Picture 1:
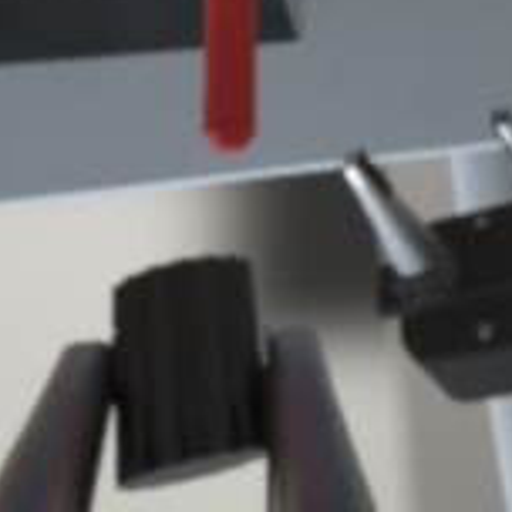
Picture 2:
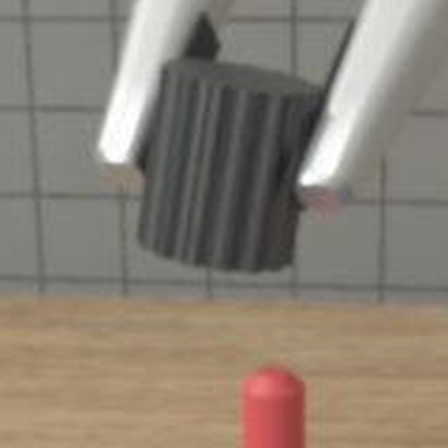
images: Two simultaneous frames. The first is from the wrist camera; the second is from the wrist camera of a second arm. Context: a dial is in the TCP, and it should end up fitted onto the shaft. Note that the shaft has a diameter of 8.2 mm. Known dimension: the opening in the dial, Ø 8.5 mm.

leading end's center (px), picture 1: (182, 278)
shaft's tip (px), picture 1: (229, 149)
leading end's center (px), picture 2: (214, 251)
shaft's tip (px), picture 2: (273, 371)
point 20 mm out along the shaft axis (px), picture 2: (271, 216)
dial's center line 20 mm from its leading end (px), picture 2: (240, 88)
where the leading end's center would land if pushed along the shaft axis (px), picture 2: (216, 372)
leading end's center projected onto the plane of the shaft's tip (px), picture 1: (187, 156)
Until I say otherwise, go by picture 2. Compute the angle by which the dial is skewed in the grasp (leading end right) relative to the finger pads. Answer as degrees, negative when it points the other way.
-7
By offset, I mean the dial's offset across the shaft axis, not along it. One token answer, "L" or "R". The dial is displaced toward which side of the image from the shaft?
L
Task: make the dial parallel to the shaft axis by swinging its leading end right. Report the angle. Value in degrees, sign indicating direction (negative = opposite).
+10
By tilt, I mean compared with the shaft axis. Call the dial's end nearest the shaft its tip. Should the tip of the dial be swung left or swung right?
It should be swung right.
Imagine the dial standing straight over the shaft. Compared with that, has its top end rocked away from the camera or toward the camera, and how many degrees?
Away from the camera, 3 degrees.
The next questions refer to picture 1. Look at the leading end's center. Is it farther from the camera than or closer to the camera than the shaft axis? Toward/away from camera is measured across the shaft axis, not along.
farther
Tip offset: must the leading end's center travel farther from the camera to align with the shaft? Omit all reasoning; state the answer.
no
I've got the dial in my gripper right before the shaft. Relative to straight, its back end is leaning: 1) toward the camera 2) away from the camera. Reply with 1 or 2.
1
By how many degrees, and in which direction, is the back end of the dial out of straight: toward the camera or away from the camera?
8°, toward the camera
